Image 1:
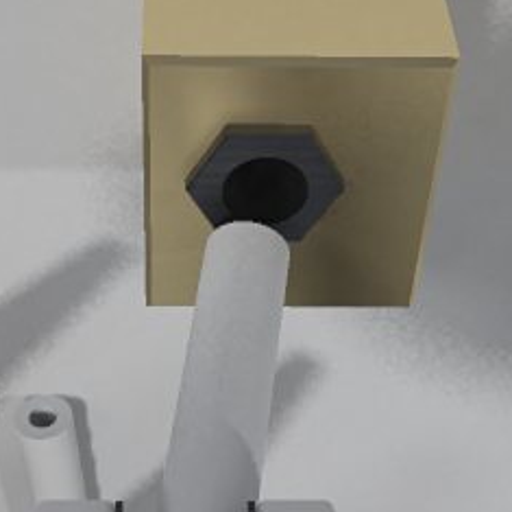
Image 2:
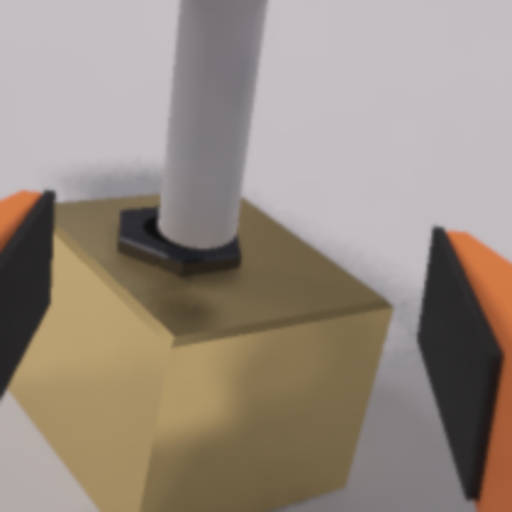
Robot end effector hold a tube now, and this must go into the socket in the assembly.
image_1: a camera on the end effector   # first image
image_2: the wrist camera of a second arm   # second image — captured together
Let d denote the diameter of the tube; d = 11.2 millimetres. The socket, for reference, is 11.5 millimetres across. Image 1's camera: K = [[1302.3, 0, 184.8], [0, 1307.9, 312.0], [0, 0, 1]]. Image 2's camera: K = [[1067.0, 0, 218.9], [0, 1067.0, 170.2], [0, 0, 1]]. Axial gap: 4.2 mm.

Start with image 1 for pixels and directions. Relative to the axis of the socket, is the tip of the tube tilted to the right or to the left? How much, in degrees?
Right, 9°
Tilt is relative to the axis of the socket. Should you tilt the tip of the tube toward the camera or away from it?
away
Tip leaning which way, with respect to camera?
Toward the camera.
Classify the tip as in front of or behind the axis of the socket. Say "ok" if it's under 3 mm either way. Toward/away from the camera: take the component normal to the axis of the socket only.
Behind
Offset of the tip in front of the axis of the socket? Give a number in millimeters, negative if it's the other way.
-6.6
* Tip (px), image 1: (247, 251)
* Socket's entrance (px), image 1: (265, 191)
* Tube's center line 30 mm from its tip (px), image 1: (218, 435)
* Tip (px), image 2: (197, 226)
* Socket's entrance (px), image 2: (180, 230)
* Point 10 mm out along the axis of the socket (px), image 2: (191, 169)
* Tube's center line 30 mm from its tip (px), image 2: (220, 32)
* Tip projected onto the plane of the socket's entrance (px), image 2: (192, 252)
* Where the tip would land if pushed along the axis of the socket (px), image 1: (246, 231)
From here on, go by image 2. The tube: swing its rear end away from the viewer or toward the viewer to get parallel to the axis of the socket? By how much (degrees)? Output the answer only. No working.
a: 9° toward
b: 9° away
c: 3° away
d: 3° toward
b
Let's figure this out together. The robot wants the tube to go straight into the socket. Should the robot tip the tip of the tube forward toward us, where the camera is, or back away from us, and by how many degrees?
Forward toward us, 9 degrees.
